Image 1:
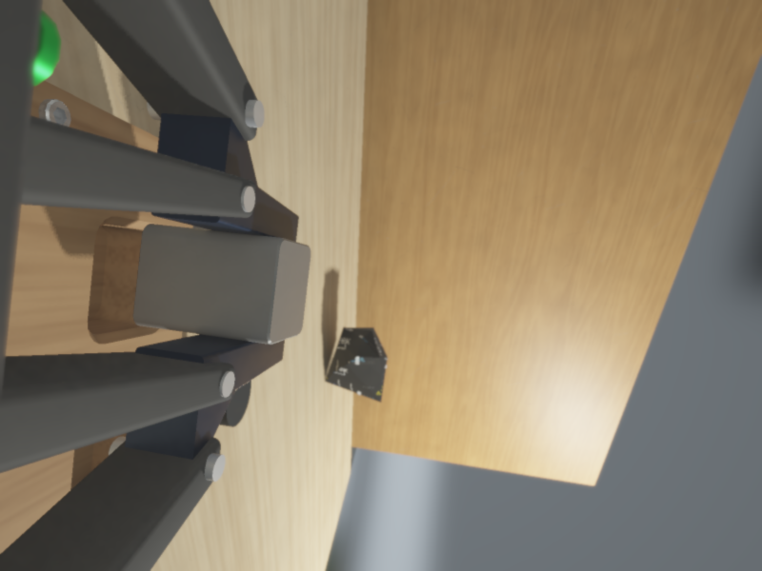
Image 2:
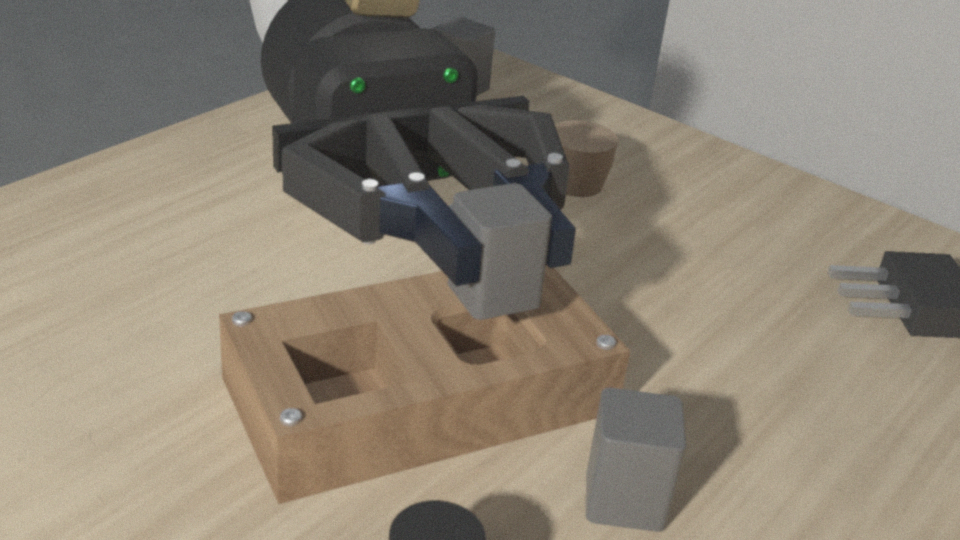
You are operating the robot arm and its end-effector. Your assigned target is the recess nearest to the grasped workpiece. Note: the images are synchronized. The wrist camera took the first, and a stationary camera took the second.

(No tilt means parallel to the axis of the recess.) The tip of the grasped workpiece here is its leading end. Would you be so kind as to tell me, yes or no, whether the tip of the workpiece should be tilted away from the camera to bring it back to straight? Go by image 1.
No
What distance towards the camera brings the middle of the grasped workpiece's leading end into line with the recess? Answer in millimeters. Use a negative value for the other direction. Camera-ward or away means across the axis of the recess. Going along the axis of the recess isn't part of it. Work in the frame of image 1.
-3.3
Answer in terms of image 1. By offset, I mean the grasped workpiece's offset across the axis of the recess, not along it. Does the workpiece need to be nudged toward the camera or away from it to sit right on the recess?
Away from it
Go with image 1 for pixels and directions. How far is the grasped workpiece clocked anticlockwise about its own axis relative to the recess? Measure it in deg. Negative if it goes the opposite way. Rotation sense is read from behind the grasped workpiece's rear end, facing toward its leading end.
-1
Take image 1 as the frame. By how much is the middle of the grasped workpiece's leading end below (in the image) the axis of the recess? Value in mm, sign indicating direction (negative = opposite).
-2.2
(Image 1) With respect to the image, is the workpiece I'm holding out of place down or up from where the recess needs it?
up
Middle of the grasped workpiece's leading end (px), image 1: (168, 275)
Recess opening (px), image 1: (135, 280)
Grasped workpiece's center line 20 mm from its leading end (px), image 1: (246, 285)
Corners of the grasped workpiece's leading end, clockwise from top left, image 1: (142, 223), (197, 235), (188, 317), (131, 324)
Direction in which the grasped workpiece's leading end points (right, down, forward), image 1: [-0.98, -0.12, 0.14]
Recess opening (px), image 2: (488, 329)
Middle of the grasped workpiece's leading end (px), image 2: (493, 294)
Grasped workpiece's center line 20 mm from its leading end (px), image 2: (499, 238)
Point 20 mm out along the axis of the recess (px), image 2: (494, 275)
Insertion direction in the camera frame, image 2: [-0.09, 0.83, 0.55]
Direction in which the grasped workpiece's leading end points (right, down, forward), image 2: [-0.07, 0.85, 0.52]
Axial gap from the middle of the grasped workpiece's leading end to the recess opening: 10.4 mm
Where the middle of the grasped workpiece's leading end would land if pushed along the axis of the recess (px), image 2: (490, 322)
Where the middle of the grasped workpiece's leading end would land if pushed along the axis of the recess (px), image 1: (128, 270)
